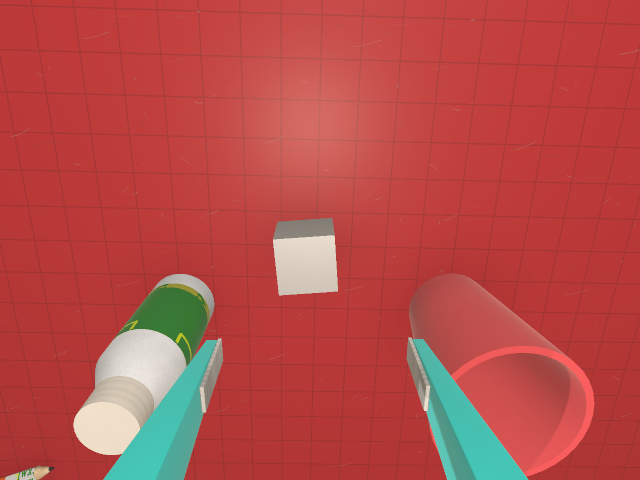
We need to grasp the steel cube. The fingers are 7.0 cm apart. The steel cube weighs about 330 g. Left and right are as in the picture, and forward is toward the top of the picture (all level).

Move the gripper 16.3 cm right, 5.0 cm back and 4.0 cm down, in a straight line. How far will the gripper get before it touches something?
About 9.3 cm
